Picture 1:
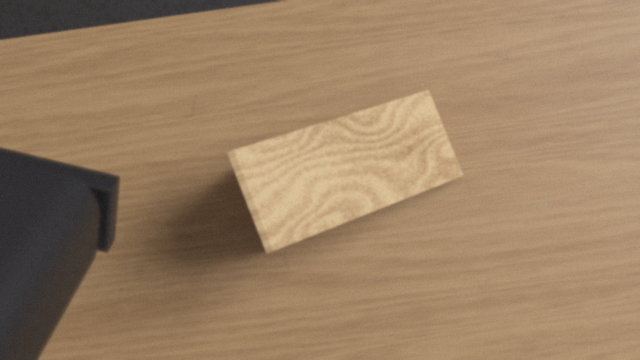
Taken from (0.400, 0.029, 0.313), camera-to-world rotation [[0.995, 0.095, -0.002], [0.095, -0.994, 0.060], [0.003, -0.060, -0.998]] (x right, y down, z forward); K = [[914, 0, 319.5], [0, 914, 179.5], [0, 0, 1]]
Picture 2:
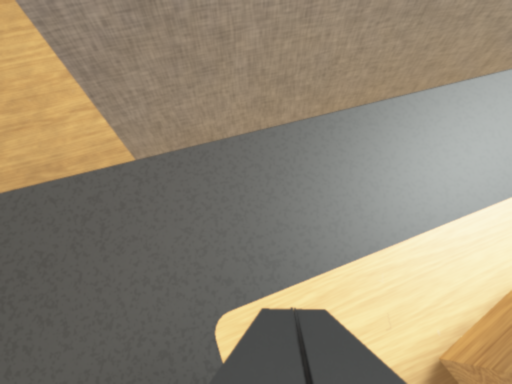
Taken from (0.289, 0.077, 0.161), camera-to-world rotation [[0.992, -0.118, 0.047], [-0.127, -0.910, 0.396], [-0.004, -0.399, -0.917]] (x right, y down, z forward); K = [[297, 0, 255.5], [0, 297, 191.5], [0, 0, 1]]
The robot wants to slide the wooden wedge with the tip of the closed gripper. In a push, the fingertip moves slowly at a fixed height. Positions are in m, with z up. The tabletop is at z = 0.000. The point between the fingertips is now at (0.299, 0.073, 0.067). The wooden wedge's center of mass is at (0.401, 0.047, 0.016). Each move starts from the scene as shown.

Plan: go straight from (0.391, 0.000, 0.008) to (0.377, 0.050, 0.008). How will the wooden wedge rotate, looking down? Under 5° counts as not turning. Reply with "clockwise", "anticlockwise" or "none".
clockwise

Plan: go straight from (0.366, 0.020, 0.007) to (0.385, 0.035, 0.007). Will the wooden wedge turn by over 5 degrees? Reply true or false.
false
